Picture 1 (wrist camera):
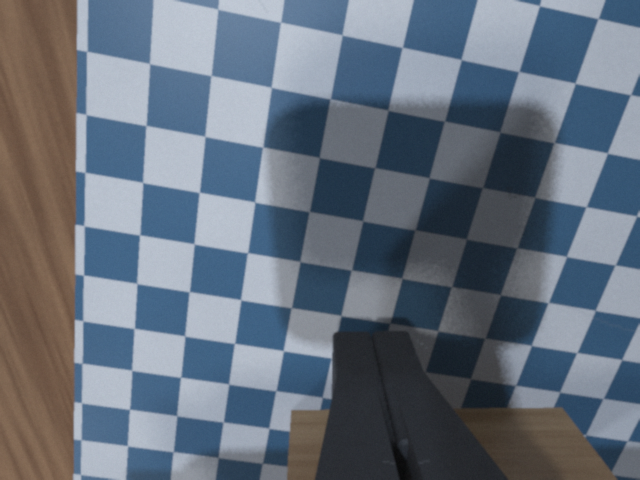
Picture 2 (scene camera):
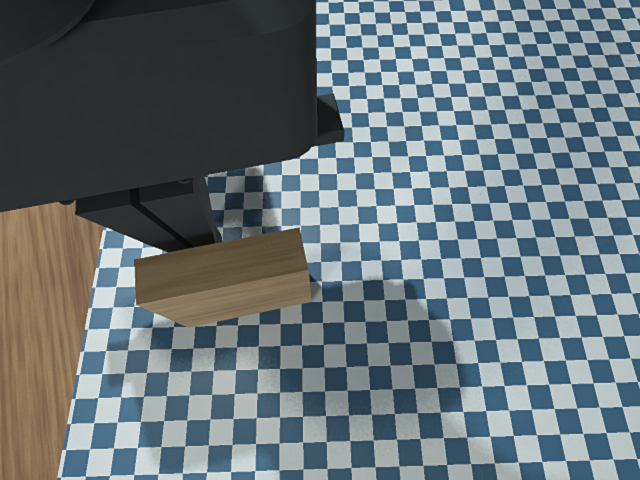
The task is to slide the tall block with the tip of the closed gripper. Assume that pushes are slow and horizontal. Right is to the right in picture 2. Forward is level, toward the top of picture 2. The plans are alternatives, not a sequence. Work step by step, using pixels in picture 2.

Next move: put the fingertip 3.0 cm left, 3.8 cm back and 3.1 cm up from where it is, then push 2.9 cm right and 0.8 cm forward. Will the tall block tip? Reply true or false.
Center of mass: [236, 283]
Path: [109, 311] to [180, 293]
The push is 4.0 cm up, and the edge of the base is 3.3 cm past the center of mass.
Tipping takes table friction over about 0.8, and most tables have less.
Answer: false

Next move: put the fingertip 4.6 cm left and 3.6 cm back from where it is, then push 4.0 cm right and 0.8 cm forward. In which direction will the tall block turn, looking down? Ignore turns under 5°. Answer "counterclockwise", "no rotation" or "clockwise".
Center of mass: [236, 283]
Path: [109, 318] to [191, 301]
Looking along the push, its line passes 0.2 cm left of the center of mass.
That leaves almost no lever to turn it.
Answer: no rotation
